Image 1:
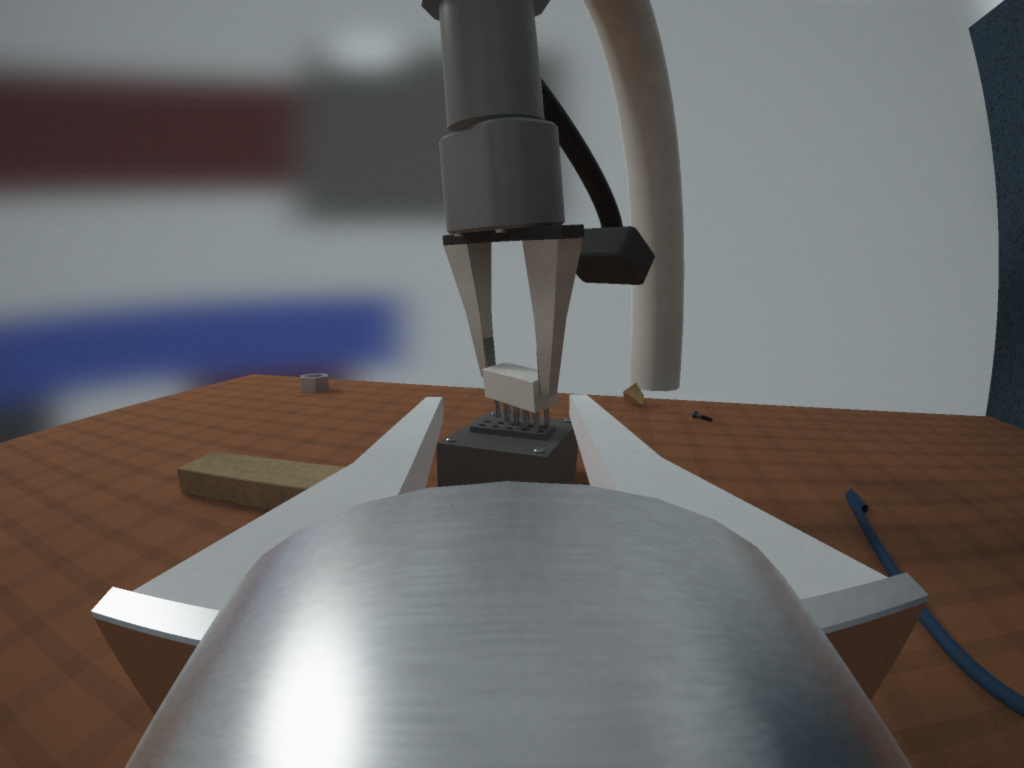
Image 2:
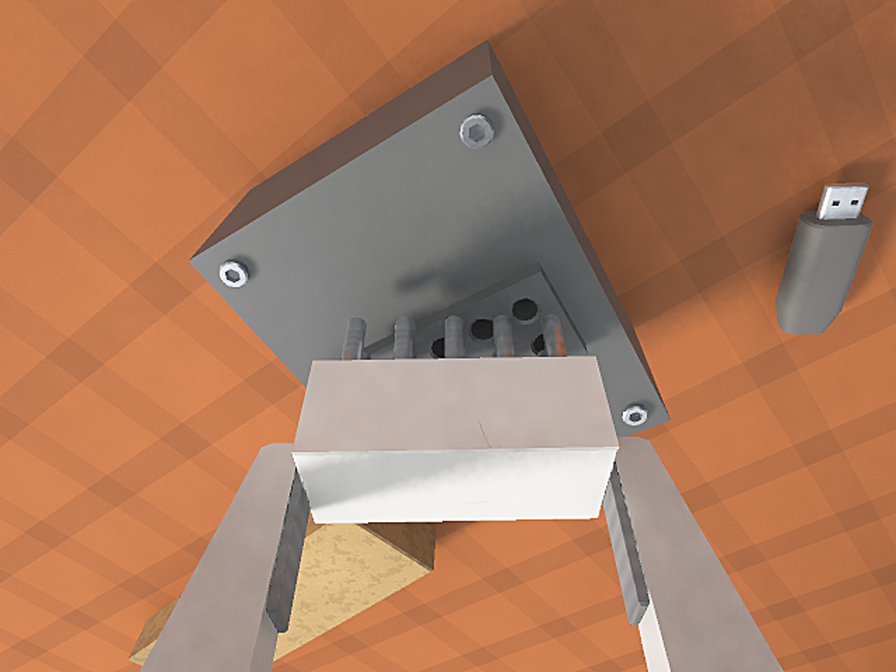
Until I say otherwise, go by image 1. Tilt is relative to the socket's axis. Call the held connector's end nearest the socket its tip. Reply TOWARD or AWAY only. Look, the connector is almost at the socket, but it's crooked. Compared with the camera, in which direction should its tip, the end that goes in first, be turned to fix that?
TOWARD

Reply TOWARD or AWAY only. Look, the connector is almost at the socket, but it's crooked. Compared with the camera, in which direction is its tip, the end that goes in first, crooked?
AWAY

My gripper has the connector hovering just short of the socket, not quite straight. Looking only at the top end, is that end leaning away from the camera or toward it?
Toward the camera.

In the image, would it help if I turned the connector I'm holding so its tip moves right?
No

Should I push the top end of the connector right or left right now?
Right

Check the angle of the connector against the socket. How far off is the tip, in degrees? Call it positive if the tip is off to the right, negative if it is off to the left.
+5°

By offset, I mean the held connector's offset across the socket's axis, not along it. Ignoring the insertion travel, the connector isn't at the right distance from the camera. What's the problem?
It's too far from the camera.

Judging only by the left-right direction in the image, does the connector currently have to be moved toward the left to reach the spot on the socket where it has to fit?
Yes

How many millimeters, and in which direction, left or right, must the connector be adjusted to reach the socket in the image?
5 mm, left

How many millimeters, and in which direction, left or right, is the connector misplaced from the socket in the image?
5 mm, right

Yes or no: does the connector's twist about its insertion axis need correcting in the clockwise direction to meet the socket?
No
